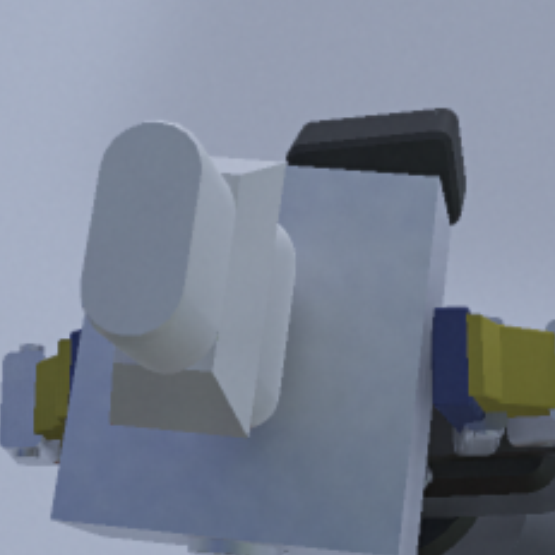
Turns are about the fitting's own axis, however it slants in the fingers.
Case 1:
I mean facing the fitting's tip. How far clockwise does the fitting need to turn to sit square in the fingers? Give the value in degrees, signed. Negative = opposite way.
-8
